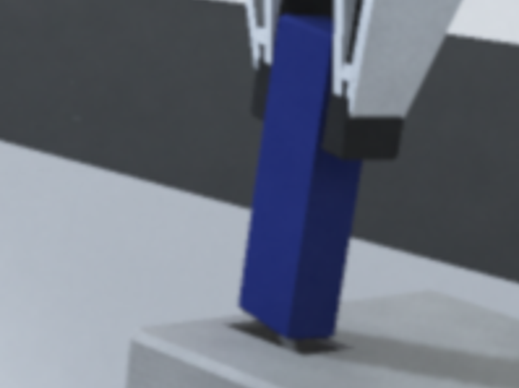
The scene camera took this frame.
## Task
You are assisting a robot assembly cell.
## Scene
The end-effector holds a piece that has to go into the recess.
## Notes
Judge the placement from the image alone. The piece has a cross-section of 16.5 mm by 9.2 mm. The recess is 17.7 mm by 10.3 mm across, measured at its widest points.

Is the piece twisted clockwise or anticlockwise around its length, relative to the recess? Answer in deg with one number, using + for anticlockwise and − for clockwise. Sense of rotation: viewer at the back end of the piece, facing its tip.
-14
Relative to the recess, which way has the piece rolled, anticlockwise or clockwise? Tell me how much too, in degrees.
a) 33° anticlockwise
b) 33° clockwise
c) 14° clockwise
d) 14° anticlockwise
c
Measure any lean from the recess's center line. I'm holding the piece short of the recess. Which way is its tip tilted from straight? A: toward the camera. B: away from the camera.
B
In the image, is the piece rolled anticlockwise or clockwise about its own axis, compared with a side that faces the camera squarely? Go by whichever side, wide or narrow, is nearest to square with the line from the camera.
Anticlockwise
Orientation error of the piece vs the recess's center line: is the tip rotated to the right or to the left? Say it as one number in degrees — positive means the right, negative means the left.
-1
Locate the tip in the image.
(285, 324)
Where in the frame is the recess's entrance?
(287, 336)
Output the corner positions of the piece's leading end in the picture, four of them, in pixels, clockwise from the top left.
(242, 310), (282, 308), (328, 338), (287, 339)
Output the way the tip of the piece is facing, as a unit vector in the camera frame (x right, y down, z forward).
[-0.11, 0.92, 0.38]
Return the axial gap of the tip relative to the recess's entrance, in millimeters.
1.9
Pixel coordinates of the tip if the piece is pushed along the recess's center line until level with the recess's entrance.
(283, 334)
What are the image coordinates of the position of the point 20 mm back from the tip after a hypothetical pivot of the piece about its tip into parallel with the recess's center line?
(300, 206)
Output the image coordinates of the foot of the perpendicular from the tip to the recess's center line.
(289, 325)
